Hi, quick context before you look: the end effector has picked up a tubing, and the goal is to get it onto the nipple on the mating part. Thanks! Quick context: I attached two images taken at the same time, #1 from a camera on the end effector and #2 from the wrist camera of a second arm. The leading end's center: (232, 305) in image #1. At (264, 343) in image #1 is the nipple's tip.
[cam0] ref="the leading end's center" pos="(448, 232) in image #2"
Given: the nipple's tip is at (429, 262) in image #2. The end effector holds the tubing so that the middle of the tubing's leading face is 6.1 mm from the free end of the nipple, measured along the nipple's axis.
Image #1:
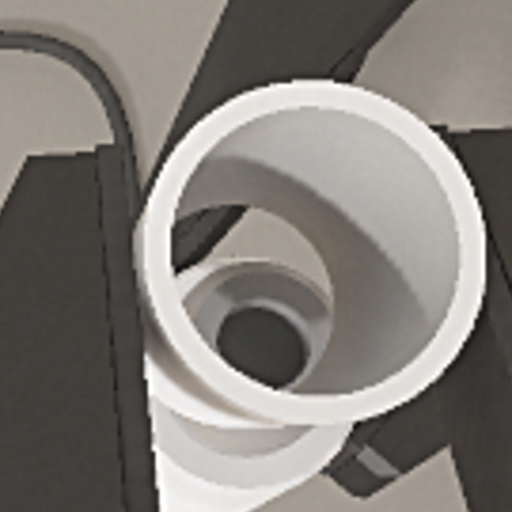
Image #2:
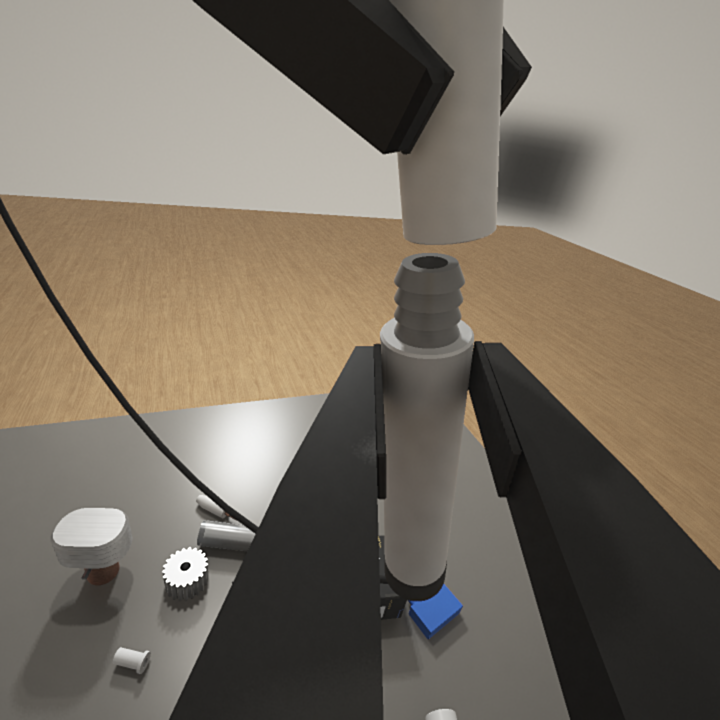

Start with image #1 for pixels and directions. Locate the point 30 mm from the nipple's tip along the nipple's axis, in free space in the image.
(316, 269)

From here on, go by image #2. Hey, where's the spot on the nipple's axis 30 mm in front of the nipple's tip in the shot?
(438, 98)

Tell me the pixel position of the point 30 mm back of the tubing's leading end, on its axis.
(444, 57)

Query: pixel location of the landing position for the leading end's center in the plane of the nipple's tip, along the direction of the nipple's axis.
(446, 260)

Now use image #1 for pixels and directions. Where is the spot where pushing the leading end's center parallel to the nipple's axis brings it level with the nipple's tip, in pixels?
(226, 318)

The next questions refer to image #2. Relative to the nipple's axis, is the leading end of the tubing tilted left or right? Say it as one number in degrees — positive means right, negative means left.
5

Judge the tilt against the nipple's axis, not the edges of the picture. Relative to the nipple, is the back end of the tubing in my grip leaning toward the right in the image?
No

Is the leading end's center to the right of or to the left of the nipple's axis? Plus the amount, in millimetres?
Right, 3.5 mm

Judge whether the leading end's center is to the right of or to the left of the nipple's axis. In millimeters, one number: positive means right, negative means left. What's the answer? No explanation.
3.5

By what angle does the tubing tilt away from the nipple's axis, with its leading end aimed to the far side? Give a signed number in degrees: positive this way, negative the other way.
-3

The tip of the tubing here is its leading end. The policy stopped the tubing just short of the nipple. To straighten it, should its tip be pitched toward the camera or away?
Its tip should be pitched away from the camera.

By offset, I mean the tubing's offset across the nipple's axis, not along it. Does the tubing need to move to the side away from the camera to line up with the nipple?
No

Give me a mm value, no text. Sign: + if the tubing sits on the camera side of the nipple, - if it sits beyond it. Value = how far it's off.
-1.1
